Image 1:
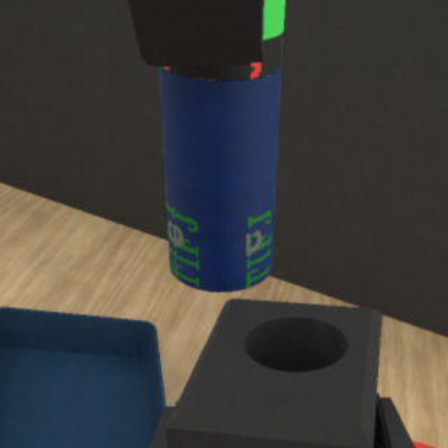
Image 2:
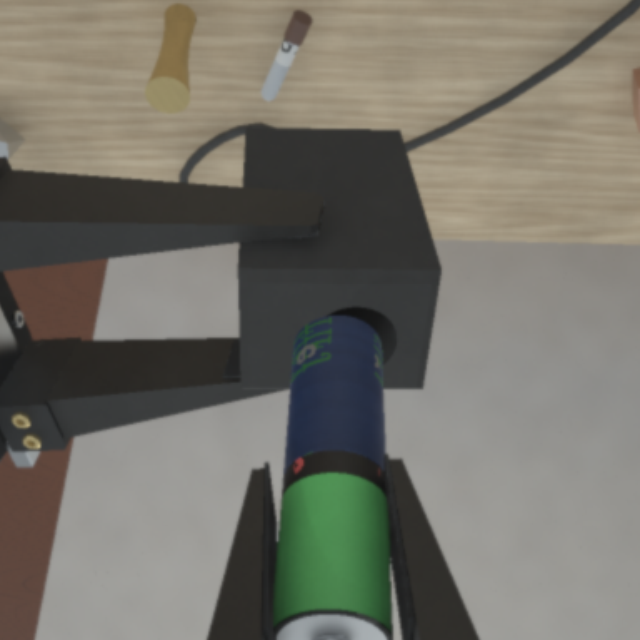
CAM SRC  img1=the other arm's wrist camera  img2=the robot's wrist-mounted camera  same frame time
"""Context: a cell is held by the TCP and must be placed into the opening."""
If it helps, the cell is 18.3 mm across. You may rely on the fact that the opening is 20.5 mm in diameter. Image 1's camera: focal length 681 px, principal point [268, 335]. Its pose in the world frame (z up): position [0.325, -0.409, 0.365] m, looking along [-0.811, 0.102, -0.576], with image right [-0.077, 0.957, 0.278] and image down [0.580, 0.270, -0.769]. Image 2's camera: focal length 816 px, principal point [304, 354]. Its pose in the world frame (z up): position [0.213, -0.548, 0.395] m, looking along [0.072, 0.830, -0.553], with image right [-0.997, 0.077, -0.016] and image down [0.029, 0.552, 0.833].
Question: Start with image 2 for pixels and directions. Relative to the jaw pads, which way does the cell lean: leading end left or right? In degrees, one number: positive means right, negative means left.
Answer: 5
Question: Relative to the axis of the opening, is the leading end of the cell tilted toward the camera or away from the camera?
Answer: toward
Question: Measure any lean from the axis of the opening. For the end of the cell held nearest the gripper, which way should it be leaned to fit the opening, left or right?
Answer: right
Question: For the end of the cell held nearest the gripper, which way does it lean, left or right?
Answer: left
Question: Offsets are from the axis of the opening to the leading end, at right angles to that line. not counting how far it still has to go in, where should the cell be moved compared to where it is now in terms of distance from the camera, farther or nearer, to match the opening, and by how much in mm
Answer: farther, 13.6 mm
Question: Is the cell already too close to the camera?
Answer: Yes
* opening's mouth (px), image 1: [295, 342]
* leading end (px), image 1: [221, 266]
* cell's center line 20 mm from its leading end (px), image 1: [220, 160]
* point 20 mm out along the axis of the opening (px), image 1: [296, 250]
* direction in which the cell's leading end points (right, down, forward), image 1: [-0.04, 0.81, 0.59]
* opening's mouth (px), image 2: [353, 342]
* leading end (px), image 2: [337, 348]
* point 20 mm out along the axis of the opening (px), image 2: [361, 399]
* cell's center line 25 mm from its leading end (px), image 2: [335, 439]
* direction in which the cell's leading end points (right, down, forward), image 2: [0.04, -0.68, 0.73]
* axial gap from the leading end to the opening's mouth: 18.5 mm
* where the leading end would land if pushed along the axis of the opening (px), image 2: [332, 296]
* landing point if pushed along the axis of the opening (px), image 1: [225, 352]
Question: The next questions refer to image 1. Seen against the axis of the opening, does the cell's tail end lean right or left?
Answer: right
